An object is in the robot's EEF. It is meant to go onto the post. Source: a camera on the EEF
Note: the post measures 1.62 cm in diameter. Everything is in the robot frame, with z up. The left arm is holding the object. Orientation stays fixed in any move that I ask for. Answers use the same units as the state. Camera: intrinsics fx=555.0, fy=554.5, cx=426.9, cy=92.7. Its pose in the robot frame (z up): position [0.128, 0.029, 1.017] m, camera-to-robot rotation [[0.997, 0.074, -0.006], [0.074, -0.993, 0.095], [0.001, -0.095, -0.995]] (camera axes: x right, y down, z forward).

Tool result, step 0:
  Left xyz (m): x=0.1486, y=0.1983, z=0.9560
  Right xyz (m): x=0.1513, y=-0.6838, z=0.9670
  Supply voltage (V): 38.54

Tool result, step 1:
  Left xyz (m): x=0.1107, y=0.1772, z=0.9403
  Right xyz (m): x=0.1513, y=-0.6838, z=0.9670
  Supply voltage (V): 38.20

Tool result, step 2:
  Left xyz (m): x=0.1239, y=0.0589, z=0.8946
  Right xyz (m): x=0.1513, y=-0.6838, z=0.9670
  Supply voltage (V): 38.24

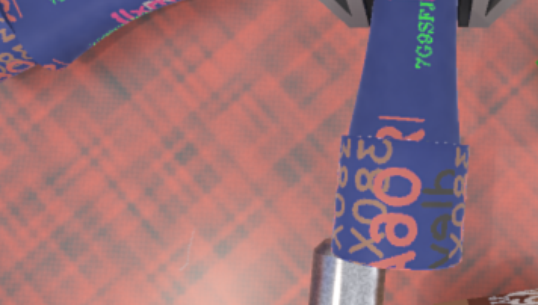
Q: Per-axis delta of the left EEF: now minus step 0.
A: x=-0.0247, y=-0.1394, z=-0.0614
